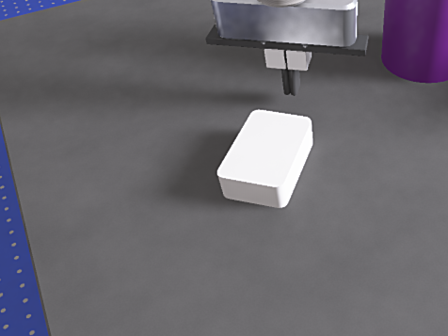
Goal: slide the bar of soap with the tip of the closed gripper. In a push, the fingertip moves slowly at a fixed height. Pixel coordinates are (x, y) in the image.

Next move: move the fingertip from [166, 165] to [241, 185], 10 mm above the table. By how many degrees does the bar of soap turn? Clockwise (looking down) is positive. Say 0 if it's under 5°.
-21
